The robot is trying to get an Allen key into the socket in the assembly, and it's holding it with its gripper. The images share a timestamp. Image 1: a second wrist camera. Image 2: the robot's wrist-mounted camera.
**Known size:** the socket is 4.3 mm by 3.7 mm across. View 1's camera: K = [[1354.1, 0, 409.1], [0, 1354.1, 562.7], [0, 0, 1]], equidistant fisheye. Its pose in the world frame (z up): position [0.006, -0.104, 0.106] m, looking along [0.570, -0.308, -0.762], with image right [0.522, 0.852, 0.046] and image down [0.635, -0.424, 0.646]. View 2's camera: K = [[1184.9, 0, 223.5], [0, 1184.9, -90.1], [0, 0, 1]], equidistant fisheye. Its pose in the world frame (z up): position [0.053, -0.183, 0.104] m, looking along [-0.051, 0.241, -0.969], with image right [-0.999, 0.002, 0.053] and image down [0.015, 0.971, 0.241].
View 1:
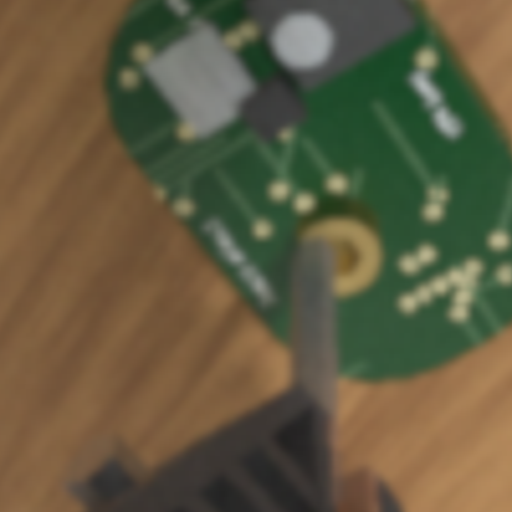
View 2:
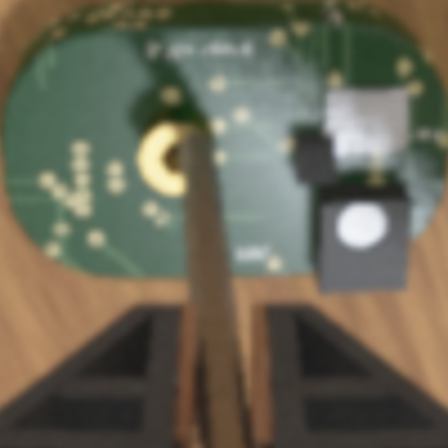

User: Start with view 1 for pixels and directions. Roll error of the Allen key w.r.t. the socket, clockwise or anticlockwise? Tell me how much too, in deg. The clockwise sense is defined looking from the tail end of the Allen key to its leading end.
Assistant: Can't tell exactly from this view: somewhere between 22 degrees clockwise and 8 degrees anticlockwise. I'd look again from closer, or from another side.

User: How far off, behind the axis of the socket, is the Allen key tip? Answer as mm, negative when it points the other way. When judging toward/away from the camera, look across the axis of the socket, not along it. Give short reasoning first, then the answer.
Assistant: View 1: leading end at (313, 251), socket at (338, 257)
View 2: leading end at (197, 146), socket at (179, 159)
Let g be the gap along the axis, d the offset away from view 1's camera, and s the offset to the right in view 1
s ≈ -2.1 mm
In view 1 it looks -0.5 mm out along the axis: 0.46 g + 0.89 d + 0.02 s = -0.5
In view 2 it looks -1.2 mm out along the axis: 0.44 g - 0.52 d + 0.73 s = -1.2
Solving: g = 0.1 mm, d = -0.6 mm
=> -0.6

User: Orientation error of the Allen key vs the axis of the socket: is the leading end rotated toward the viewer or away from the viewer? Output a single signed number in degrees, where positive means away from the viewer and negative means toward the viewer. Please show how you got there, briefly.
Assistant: If it were straight, the Allen key would be seen about 27° from end-on
It's seen about 26° from end-on
Its tail end leans 27 - 26 = 1° toward the viewer, so its leading end points away from the viewer
=> 1
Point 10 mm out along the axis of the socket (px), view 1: (338, 314)
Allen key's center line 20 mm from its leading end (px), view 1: (313, 371)
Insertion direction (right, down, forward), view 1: [-0.05, -0.65, 0.76]
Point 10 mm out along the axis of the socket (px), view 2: (181, 209)
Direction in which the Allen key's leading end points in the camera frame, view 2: [-0.06, -0.26, 0.96]
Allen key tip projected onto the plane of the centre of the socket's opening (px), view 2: (197, 145)
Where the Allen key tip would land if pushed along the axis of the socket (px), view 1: (313, 251)
